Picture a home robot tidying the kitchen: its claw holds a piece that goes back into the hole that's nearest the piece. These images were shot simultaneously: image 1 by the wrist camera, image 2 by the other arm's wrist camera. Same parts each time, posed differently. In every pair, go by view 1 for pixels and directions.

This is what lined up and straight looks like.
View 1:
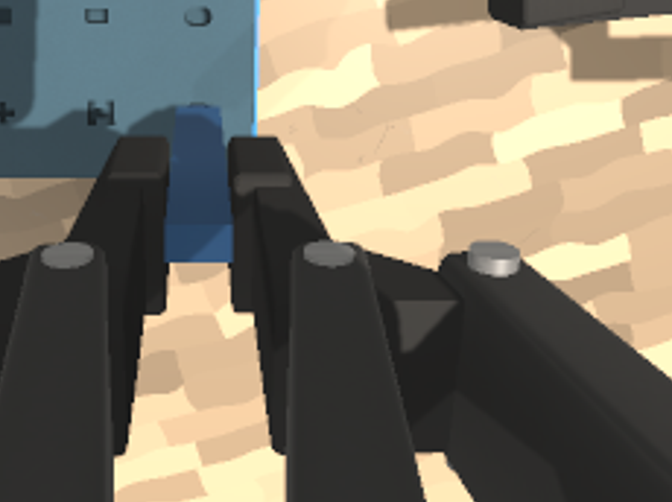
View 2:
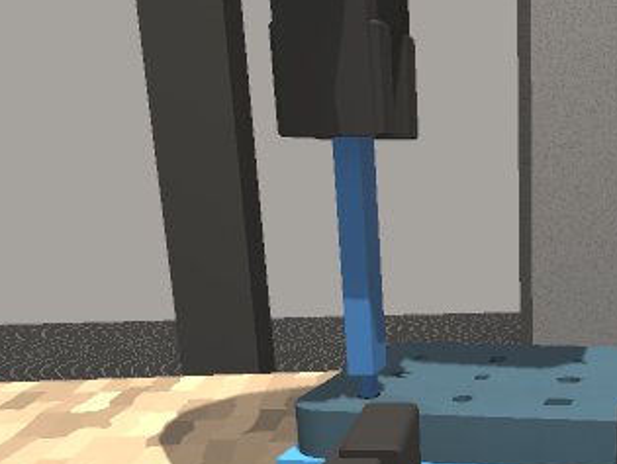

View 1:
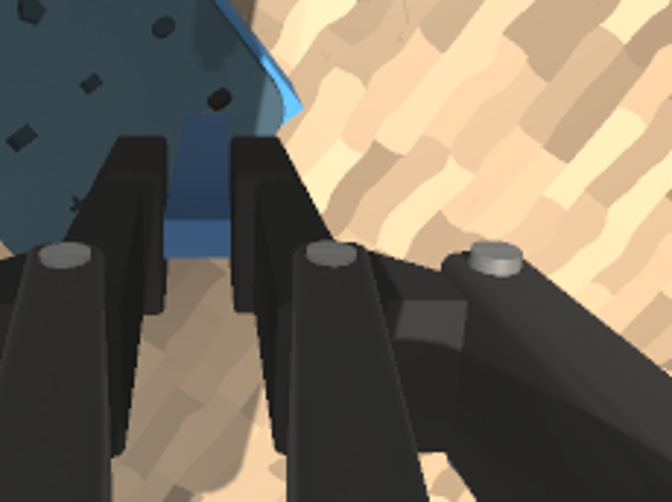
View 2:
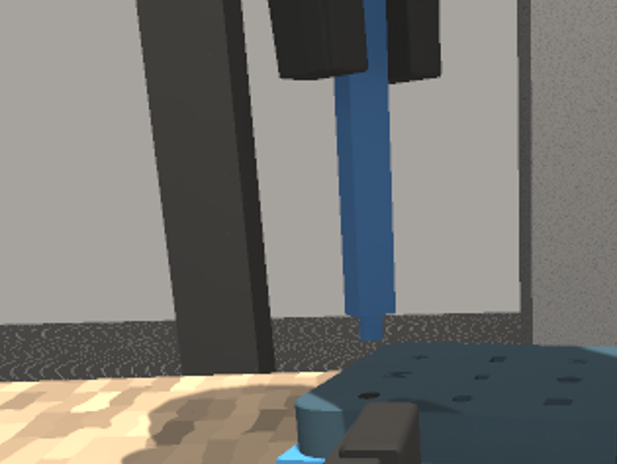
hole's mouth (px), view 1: (219, 99)
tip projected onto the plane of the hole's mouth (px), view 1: (206, 108)

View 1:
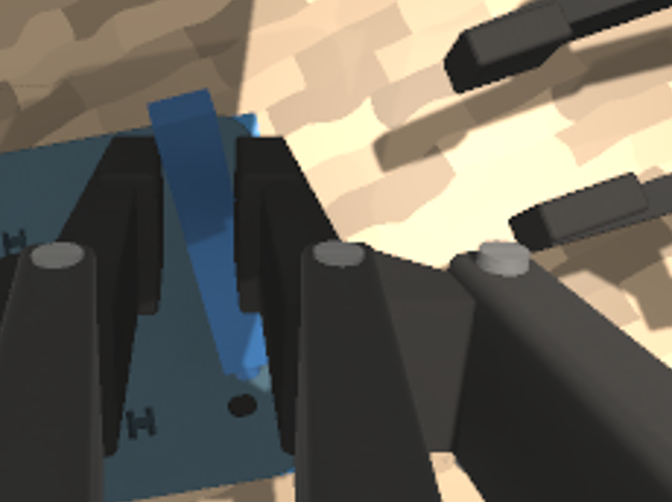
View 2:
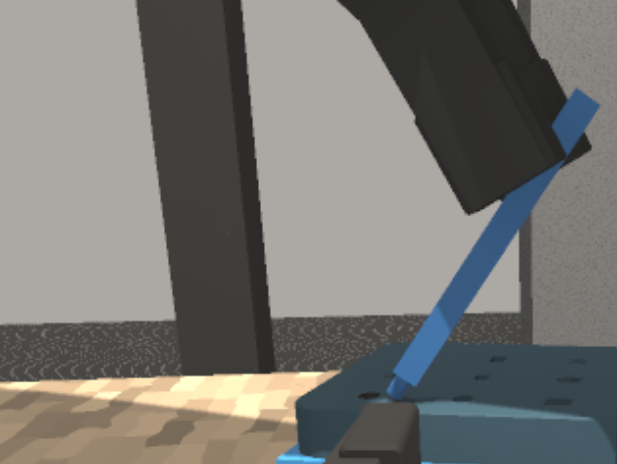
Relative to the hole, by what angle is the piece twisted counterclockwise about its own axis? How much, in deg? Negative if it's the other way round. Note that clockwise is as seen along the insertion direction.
6.5
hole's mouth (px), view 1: (242, 405)
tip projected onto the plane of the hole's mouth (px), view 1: (248, 371)

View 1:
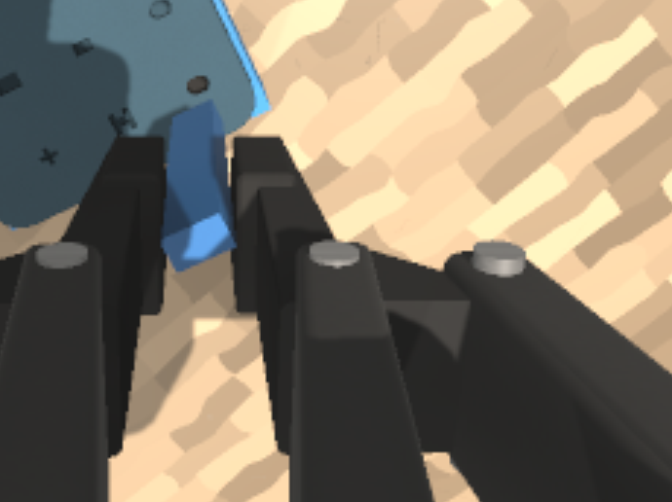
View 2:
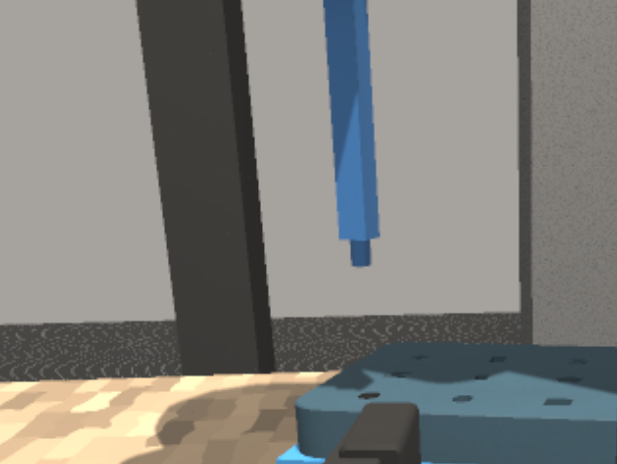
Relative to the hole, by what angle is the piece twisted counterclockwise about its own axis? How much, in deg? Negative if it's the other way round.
0.0
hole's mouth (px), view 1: (198, 85)
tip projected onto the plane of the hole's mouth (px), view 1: (197, 85)

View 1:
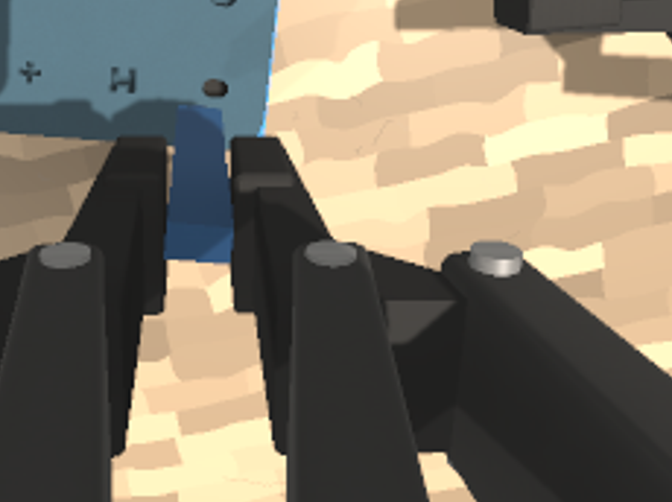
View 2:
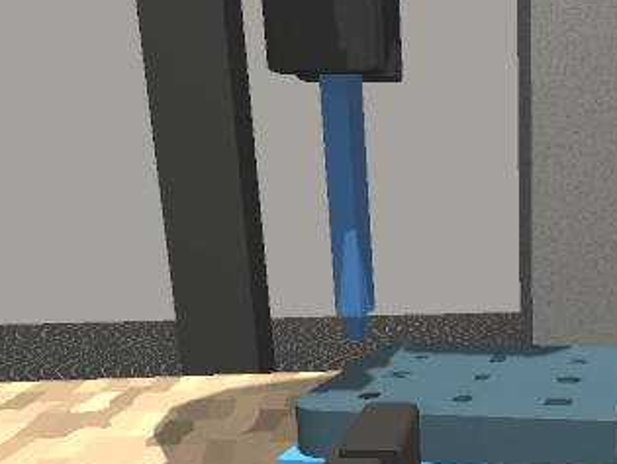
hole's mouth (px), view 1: (215, 88)
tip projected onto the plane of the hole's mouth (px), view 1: (198, 100)

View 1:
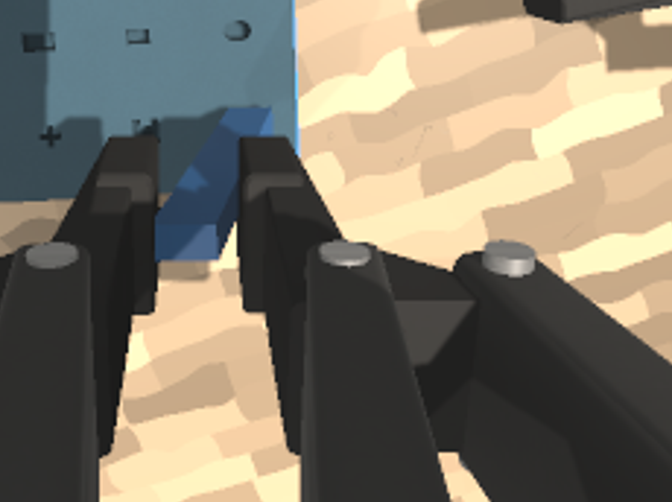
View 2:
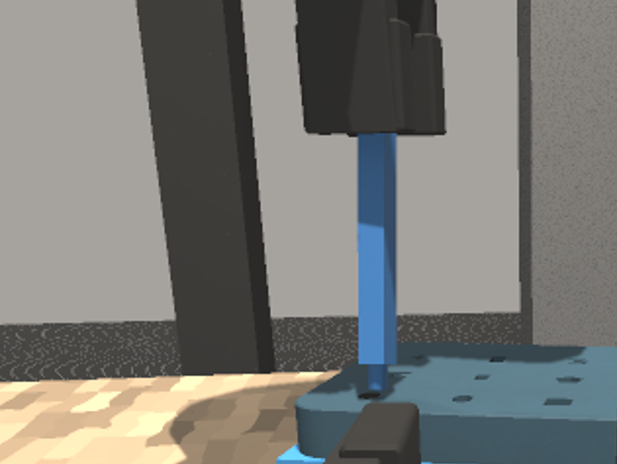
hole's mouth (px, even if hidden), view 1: (242, 125)
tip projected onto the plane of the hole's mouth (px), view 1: (254, 111)
